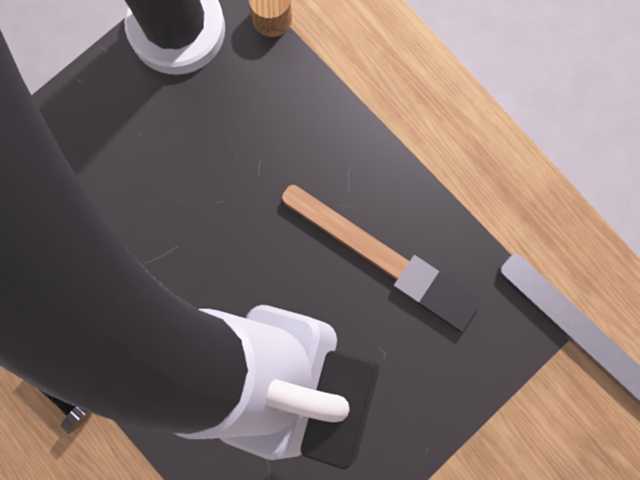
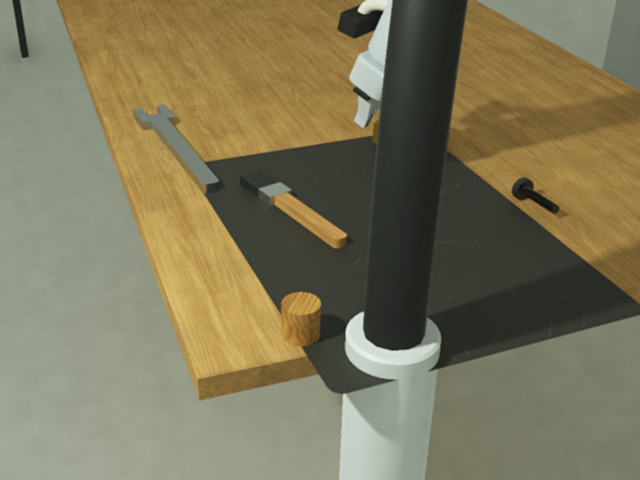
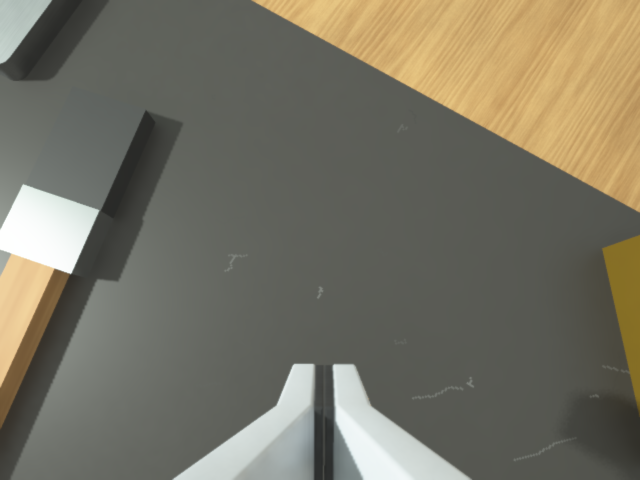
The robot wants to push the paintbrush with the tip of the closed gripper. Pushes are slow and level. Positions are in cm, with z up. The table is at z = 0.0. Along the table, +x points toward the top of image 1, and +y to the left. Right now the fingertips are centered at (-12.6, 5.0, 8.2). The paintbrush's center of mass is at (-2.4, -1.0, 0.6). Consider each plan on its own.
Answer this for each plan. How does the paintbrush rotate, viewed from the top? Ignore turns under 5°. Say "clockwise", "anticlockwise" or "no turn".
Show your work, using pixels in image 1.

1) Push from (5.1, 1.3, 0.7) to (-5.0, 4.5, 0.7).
Center of mass: (390, 262)
Path: (363, 179) to (329, 292)
Looking along the push, its line passes 4.4 cm right of the center of mass.
Pushing on the right turns it counterclockwise.
Answer: anticlockwise

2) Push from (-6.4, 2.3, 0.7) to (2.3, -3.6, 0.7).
Center of mass: (390, 262)
Path: (353, 307) to (418, 210)
Looking along the push, its line passes 0.5 cm left of the center of mass.
Pushing on the left turns it clockwise.
Answer: clockwise

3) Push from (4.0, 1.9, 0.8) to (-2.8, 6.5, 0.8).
Center of mass: (390, 262)
Path: (358, 191) to (305, 267)
Looking along the push, its line passes 5.9 cm right of the center of mass.
Pushing on the right turns it counterclockwise.
Answer: anticlockwise
